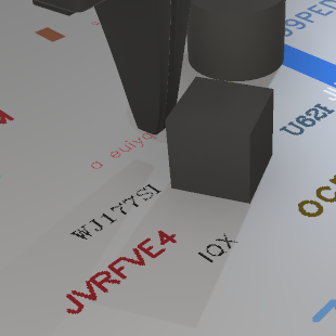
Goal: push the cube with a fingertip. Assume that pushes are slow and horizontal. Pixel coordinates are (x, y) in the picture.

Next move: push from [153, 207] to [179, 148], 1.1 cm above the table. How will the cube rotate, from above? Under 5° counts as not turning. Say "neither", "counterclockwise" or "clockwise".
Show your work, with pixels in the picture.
In the picture, it goes mostly up.
The center of mass is at [222, 138]. Projected to the push's height, it's at [222, 154].
The push's line passes left of the center of mass.
Pushing up, left of the center of mass, turns it clockwise.
Answer: clockwise
